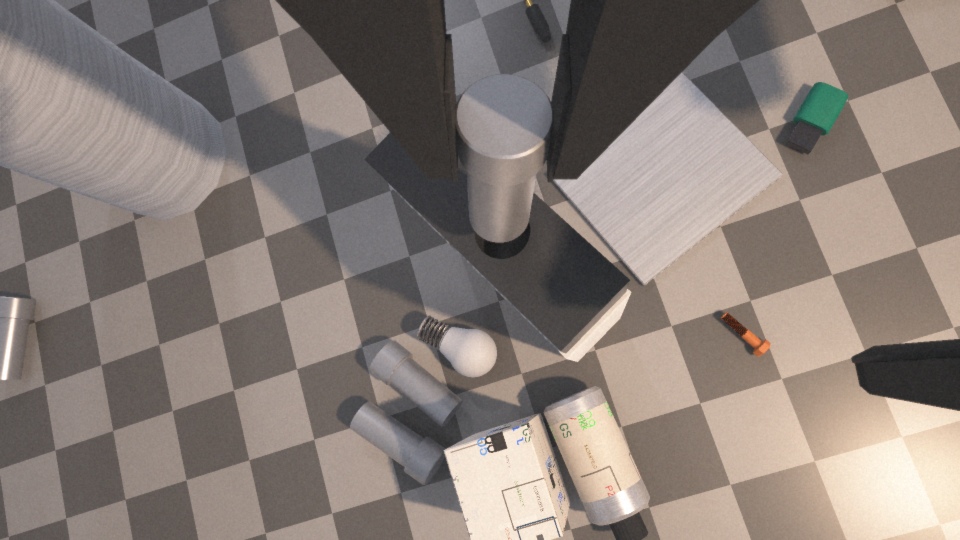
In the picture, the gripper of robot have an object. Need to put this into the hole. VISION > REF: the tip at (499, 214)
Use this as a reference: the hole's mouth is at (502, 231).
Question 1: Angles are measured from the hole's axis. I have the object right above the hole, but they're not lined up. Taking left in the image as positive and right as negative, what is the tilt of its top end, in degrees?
-10.3°
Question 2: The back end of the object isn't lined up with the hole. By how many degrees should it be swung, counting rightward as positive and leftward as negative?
-10.3°
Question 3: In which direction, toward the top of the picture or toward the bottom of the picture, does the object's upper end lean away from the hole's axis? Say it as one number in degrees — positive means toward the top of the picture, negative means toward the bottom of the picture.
+11.0
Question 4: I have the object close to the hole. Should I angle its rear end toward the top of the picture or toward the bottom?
Bottom
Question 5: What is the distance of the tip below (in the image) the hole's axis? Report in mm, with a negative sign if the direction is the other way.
-1
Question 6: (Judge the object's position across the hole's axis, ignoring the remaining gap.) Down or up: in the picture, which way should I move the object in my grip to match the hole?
down
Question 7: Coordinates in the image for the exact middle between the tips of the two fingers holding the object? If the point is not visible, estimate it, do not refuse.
(502, 158)
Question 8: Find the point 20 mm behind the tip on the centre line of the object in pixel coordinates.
(501, 179)
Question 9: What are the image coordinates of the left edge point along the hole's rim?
(474, 232)
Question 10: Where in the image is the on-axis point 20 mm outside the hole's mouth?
(490, 214)
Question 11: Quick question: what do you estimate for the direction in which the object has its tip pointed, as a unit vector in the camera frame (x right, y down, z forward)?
[0.00, 0.33, 0.94]
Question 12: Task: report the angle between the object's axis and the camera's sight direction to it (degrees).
25.3
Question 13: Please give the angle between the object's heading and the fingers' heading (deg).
0.0
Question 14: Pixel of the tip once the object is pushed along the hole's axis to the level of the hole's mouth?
(506, 225)
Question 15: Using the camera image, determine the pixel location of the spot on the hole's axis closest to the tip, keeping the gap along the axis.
(494, 220)
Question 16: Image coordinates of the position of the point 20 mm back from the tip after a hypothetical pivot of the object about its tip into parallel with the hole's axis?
(486, 194)
